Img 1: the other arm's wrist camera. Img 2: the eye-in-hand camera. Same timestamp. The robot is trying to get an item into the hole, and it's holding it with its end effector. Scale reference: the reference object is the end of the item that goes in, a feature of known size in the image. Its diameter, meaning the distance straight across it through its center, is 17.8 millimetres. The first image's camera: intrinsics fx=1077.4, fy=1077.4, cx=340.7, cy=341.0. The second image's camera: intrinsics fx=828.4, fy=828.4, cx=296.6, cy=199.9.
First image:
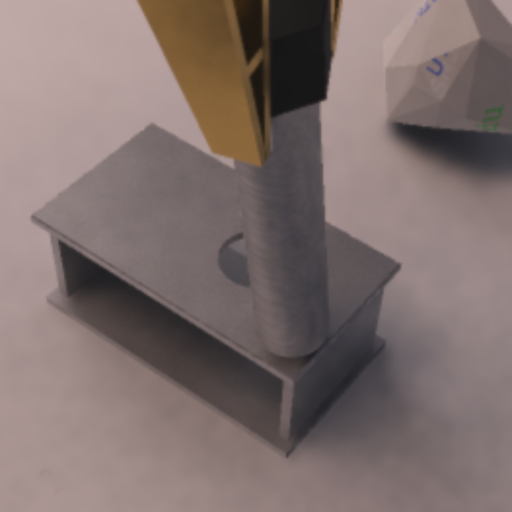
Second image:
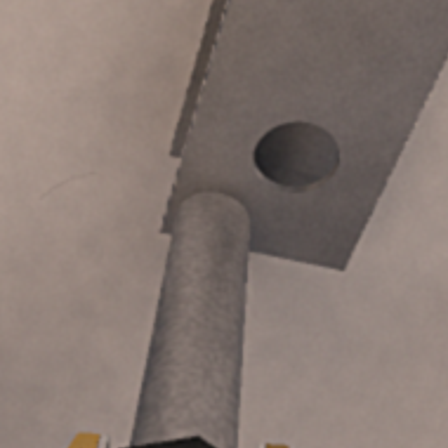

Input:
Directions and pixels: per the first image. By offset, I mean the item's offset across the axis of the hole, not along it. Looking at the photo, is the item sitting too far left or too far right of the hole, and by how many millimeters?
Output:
Too far right, 10.2 mm

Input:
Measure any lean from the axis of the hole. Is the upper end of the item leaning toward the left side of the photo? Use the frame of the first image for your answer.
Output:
Yes

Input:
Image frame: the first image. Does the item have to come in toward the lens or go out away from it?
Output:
out

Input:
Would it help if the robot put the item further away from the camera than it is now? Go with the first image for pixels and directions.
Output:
Yes
